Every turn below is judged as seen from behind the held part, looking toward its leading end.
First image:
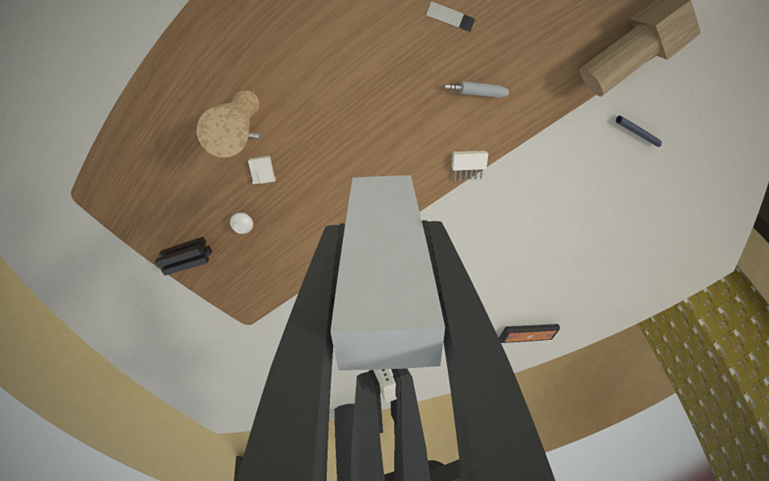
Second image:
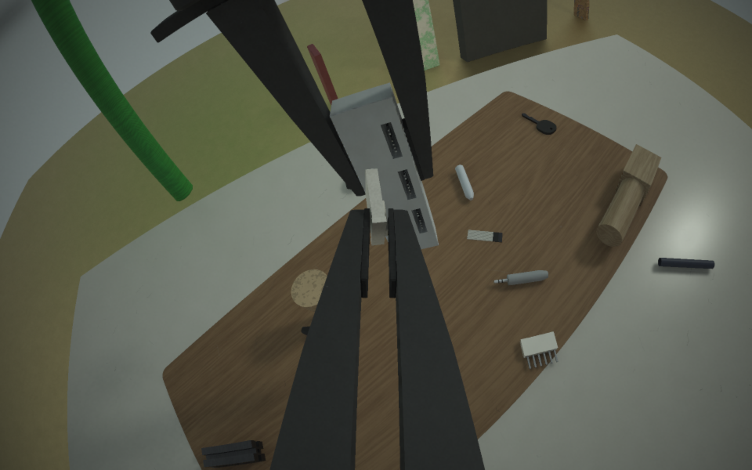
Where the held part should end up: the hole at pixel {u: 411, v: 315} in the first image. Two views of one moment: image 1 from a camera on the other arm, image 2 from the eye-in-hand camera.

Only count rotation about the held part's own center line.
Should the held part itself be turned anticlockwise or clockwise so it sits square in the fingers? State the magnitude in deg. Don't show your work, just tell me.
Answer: 2 deg anticlockwise
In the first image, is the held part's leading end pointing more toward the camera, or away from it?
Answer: toward
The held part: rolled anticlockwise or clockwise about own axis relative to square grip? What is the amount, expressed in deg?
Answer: 2 deg clockwise
